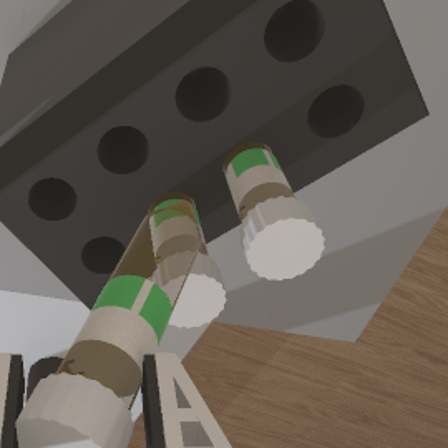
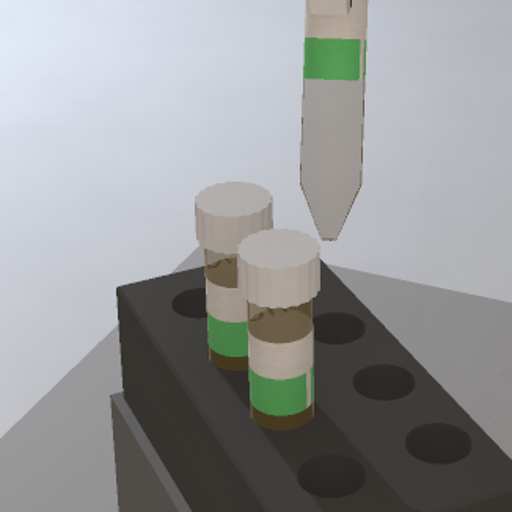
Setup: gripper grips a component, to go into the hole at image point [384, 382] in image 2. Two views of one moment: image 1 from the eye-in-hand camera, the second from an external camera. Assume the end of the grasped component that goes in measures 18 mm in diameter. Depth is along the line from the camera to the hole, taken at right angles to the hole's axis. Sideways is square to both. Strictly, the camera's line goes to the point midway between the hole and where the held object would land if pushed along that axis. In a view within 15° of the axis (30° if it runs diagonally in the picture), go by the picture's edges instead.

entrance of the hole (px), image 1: (203, 95)
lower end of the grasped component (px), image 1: (184, 206)
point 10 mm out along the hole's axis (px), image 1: (207, 107)
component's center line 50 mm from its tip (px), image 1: (132, 312)
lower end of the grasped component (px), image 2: (328, 239)
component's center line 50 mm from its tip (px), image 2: (334, 67)
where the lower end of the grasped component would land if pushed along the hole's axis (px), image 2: (329, 357)
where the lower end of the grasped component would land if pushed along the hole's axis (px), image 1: (170, 146)
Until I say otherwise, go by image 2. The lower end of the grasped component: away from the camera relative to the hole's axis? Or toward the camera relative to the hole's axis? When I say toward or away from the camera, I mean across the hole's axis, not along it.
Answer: away
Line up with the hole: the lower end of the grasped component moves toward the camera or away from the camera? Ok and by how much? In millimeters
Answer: toward, 12.5 mm
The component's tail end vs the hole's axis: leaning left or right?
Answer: right
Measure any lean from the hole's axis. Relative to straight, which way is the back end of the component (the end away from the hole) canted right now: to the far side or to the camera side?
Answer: Far side
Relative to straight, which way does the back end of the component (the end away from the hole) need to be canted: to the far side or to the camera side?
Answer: Camera side
